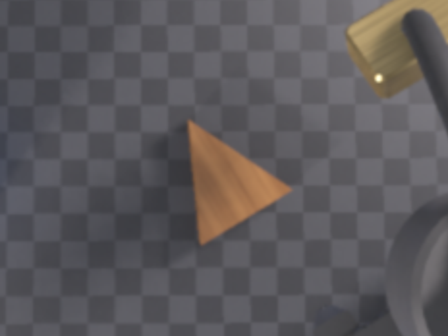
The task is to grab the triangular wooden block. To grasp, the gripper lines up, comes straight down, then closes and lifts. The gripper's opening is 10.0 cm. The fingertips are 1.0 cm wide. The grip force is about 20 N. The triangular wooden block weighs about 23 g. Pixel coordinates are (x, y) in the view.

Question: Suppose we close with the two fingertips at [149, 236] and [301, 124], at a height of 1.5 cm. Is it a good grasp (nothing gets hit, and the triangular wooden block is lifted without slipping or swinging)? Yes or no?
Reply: Yes
